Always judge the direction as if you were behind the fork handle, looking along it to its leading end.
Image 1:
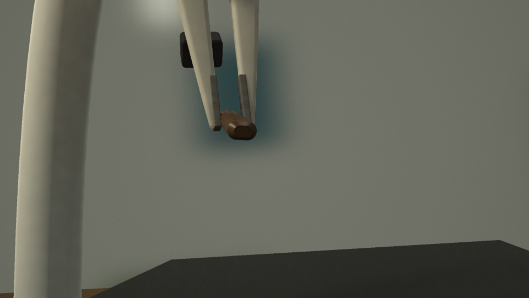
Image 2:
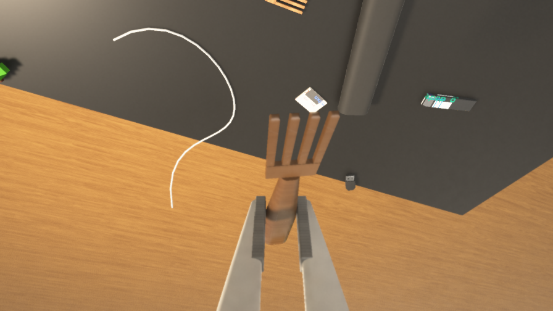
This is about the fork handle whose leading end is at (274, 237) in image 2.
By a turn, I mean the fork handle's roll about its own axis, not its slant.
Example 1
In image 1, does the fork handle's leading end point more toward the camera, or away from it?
Toward
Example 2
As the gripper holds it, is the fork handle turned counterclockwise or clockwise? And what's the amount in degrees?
Counterclockwise, 6°
